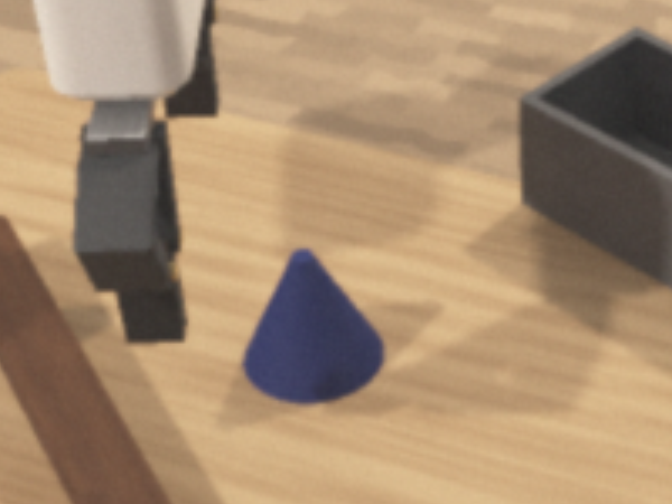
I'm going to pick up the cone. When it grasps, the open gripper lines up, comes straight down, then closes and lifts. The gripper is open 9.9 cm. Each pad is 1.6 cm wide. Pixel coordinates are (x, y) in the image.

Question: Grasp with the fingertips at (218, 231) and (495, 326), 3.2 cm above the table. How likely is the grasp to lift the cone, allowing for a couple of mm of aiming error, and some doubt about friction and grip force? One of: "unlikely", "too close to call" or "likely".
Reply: too close to call
